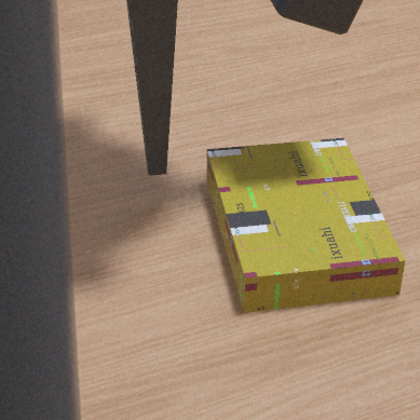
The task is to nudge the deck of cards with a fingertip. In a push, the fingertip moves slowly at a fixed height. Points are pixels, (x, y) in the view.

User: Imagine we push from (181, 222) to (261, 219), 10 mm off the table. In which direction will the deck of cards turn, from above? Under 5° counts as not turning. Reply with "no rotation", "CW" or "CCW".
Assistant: no rotation
